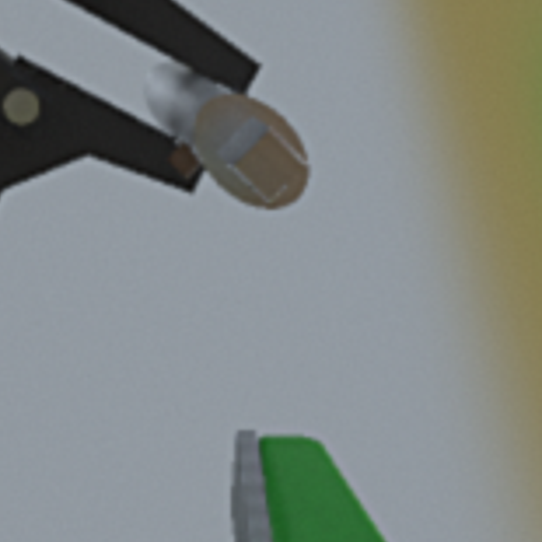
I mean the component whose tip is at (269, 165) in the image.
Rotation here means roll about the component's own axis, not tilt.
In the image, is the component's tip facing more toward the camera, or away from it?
Toward

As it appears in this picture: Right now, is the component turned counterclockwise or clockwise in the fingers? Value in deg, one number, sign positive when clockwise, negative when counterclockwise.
+16

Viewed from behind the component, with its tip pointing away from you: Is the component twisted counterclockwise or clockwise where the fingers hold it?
Counterclockwise

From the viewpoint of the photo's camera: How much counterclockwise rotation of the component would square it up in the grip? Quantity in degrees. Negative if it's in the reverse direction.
+16
